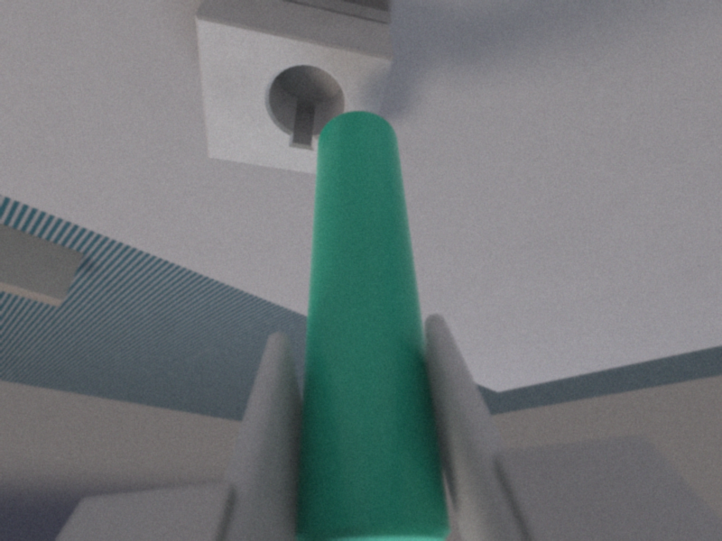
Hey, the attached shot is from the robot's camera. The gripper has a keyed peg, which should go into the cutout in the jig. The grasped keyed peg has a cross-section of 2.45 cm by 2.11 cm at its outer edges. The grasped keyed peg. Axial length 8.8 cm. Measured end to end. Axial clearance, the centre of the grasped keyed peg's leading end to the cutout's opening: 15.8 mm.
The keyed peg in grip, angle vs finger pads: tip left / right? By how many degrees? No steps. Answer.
4° right
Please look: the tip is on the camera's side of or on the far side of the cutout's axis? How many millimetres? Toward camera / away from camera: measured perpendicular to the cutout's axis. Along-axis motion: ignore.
1.3 mm to the far side
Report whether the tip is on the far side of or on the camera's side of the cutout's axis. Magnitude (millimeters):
1.3 mm to the far side
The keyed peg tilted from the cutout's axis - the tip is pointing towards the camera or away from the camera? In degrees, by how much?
0°
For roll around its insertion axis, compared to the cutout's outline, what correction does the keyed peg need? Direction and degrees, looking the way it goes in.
Clockwise 17°
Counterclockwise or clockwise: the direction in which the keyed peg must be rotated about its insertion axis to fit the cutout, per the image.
clockwise
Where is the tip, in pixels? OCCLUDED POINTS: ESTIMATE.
x=357, y=145
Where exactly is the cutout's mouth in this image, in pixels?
x=306, y=104
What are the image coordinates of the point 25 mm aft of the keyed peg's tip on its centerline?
x=360, y=211
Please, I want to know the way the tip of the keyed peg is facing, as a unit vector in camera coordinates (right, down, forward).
[-0.03, -0.79, 0.61]
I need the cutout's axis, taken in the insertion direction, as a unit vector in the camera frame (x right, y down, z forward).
[-0.03, -0.79, 0.61]
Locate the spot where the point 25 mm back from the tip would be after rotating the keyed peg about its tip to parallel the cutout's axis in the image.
x=360, y=211
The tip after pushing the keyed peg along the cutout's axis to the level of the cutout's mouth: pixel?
x=356, y=111
